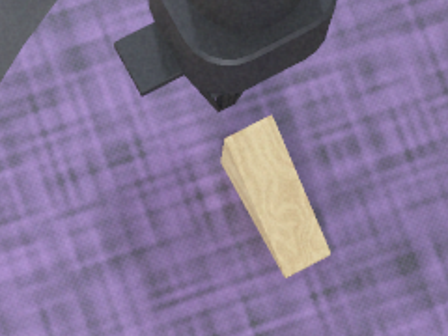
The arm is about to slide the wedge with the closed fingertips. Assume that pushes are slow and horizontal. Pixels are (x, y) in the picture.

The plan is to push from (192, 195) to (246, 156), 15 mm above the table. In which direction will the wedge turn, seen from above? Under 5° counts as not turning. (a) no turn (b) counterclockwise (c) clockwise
c
